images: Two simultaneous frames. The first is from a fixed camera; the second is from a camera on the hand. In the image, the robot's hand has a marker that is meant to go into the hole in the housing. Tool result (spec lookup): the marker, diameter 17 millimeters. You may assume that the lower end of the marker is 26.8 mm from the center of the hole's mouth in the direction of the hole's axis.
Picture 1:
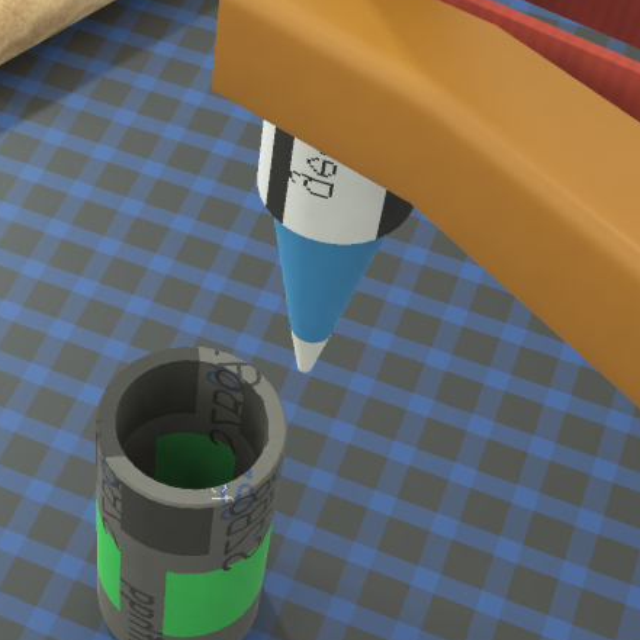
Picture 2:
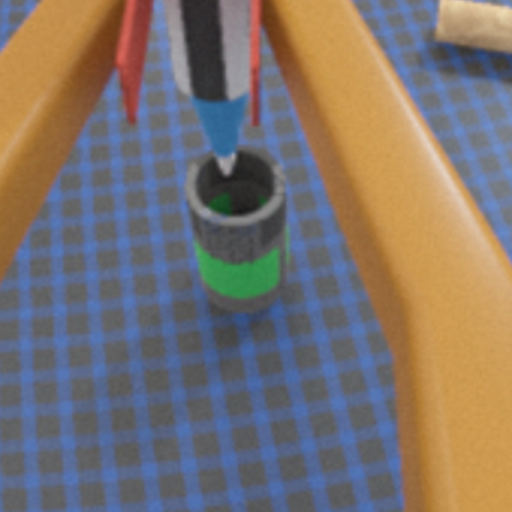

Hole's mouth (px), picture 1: (191, 422)
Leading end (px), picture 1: (304, 366)
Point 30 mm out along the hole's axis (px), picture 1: (201, 295)
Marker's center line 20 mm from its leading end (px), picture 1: (322, 267)
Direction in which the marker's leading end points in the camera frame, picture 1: [0.02, 0.60, 0.80]
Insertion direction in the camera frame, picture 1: [0.02, 0.60, 0.80]
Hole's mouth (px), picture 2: (235, 183)
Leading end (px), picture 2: (227, 171)
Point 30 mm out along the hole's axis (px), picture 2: (228, 111)
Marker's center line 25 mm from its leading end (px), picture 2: (219, 101)
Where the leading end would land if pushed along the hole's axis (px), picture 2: (233, 231)
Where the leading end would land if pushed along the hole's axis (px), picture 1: (285, 477)
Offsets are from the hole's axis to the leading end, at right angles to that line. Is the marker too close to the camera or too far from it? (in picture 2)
Too close
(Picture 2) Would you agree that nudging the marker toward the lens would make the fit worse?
Yes
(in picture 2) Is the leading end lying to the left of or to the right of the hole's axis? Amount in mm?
2 mm left
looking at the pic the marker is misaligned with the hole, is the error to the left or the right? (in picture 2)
to the left
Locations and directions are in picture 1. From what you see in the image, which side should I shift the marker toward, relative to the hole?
The left
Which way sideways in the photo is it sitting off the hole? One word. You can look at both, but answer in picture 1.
right
